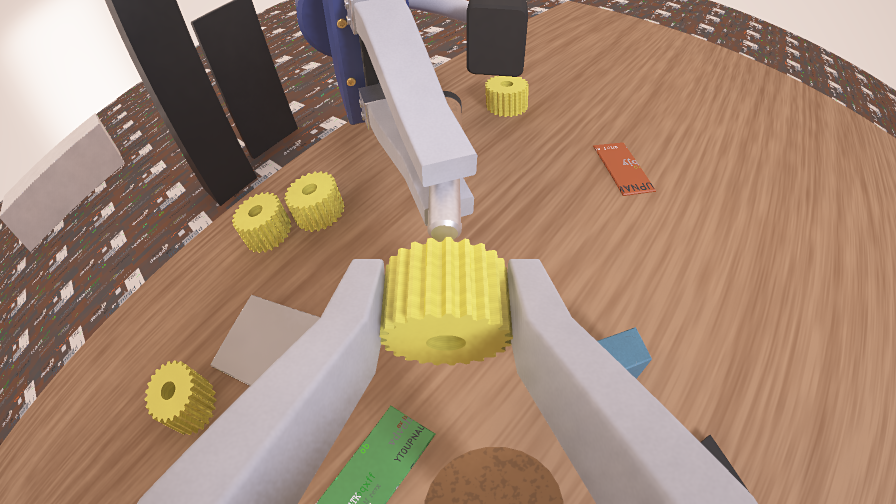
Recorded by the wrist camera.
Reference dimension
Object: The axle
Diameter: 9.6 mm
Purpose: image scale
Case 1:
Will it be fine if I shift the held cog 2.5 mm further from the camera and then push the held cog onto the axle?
Not yet. That move goes the wrong way. Move the held cog 2.5 mm nearer to the camera. Then guide it straight on.
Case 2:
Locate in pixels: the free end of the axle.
(444, 233)
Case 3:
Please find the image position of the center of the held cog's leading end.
(446, 274)
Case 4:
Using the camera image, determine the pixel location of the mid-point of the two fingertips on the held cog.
(446, 286)
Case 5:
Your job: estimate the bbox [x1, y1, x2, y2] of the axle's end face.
[431, 225, 457, 241]
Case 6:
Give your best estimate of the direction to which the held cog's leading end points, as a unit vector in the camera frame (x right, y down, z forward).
[0.00, -0.81, 0.58]
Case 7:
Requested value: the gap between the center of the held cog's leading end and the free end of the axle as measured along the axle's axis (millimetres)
11.9 mm
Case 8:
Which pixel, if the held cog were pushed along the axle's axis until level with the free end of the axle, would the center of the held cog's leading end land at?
(446, 239)
